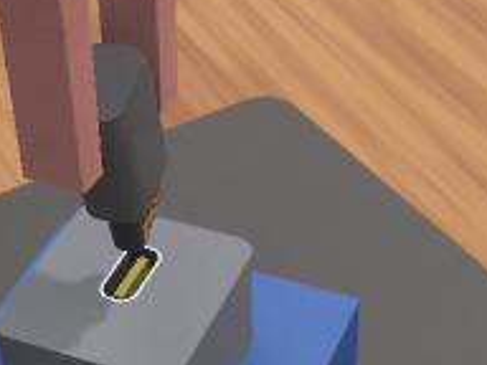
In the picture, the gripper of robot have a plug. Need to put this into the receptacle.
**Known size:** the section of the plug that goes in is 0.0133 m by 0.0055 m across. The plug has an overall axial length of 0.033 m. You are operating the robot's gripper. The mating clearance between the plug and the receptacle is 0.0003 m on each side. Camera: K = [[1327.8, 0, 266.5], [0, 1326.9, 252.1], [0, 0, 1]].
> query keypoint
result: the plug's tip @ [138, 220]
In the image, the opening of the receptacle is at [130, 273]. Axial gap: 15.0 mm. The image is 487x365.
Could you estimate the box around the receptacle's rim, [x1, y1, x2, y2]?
[102, 247, 158, 300]
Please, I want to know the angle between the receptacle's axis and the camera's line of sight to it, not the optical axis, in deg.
48
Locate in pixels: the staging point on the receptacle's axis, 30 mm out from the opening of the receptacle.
[118, 136]
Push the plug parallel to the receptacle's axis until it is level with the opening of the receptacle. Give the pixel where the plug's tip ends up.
[143, 286]
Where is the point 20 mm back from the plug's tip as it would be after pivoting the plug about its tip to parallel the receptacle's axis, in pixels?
[130, 123]
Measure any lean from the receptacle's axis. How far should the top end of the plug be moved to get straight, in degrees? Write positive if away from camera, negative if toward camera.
+11°
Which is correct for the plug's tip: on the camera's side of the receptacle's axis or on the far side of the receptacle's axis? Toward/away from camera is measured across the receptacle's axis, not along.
Camera's side
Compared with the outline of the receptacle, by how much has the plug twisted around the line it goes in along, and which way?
Anticlockwise, 8°.
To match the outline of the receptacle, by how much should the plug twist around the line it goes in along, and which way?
Clockwise, 8°.
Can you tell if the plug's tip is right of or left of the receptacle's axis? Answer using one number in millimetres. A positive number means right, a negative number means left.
2.0
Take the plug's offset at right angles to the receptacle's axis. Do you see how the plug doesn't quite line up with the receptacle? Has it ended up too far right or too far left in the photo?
It's ended up too far right.
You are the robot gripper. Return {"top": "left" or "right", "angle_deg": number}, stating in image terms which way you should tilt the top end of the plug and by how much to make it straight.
{"top": "right", "angle_deg": 6}
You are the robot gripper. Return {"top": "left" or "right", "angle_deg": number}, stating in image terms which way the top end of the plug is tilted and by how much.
{"top": "left", "angle_deg": 6}
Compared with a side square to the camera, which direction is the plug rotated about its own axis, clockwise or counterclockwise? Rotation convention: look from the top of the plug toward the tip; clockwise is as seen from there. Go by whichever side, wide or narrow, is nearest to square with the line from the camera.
Clockwise
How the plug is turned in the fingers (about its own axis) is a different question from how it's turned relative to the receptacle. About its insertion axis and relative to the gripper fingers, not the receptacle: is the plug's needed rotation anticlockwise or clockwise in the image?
clockwise
